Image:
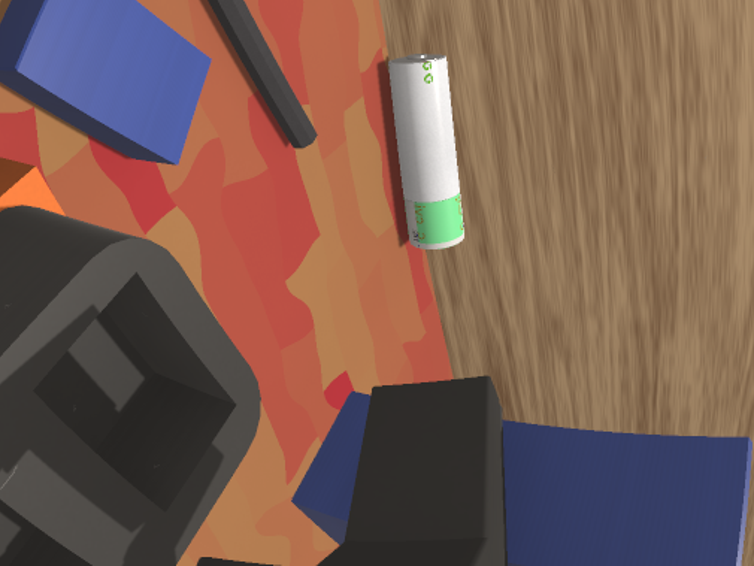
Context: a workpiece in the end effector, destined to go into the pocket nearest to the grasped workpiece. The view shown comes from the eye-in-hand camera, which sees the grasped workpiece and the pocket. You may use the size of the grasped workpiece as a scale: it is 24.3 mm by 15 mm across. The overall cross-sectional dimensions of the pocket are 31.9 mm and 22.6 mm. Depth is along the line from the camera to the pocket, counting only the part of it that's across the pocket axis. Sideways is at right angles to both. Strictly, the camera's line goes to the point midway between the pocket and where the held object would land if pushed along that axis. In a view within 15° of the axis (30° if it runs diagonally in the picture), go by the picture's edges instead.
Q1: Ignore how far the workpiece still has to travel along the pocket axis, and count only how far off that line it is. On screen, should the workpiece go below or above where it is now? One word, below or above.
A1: above
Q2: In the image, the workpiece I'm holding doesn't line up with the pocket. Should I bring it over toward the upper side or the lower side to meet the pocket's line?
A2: upper
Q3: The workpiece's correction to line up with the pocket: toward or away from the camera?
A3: Toward
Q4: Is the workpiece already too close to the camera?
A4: No
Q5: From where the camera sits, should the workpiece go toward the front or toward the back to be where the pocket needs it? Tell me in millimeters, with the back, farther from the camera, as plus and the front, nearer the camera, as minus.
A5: -4 mm
